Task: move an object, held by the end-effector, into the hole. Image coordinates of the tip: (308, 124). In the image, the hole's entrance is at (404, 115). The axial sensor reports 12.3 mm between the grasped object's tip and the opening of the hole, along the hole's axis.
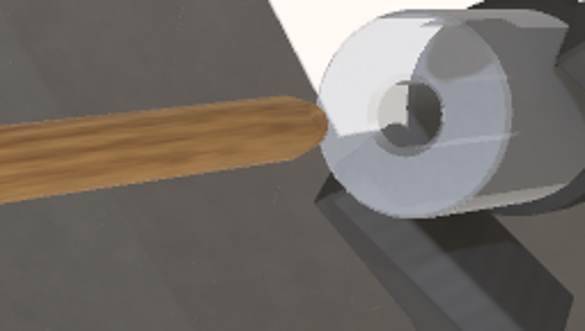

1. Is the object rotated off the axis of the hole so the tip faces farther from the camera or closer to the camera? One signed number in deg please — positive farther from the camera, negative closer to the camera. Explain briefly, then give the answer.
Tip at (308, 124)
30 mm back along its center line: (79, 154)
If it were straight, that would be at (79, 144)
The difference has a component of 1.6 px farther from the camera
At about 8.62 px/mm, that's 1.6 / 8.62 = 0.2 mm
Its rear end leans asin(0.2 / 30) = 0° that way
So: 0
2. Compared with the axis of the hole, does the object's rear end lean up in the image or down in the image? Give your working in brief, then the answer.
Tip at (308, 124)
30 mm back along its center line: (79, 154)
If it were straight, that would be at (79, 144)
The difference has a component of 10.0 px down in the image
At about 12.09 px/mm, that's 10.0 / 12.09 = 0.8 mm
Its rear end leans asin(0.8 / 30) = 2° that way, so its tip points up in the image
So: down
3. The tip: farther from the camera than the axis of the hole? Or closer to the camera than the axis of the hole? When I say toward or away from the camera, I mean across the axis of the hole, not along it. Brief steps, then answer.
Tip at (308, 124), hole at (404, 115)
Gap along the axis ≈ 12.3 mm
Pushed straight in, it lands at (386, 118)
Its miss has a component of 19.0 px farther from the camera
Scale that way ≈ 9.3 px/mm
Offset = 19.0 / 9.3 = 2.0 mm
So: farther
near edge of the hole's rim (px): (437, 112)
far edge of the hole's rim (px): (373, 117)
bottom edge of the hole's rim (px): (407, 149)
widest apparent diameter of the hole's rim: 69 px
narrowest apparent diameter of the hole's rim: 64 px
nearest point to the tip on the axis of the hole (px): (327, 121)
